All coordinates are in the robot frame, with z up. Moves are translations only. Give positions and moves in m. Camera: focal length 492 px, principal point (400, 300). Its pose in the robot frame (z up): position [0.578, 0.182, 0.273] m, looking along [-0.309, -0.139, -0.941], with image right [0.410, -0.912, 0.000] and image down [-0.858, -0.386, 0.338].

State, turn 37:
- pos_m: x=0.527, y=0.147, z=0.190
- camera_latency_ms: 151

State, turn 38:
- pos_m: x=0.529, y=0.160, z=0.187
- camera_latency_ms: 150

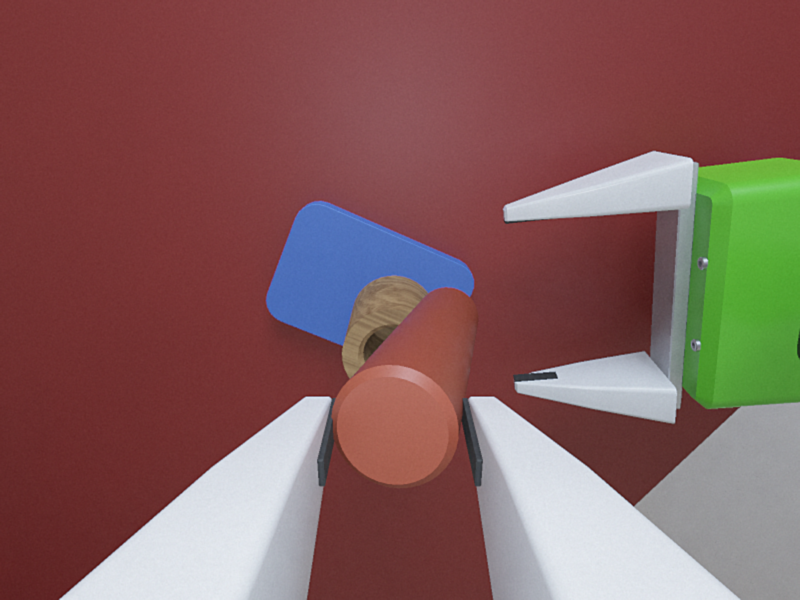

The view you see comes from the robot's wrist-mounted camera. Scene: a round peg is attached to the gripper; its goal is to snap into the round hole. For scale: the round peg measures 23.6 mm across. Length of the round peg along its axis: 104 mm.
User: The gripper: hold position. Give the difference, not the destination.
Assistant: x=0.000, y=0.000, z=0.000
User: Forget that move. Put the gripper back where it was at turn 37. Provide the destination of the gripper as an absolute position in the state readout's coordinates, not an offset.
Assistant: x=0.527, y=0.147, z=0.190
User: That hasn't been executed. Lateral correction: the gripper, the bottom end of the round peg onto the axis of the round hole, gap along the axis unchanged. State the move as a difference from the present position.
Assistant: x=-0.026, y=0.012, z=0.000
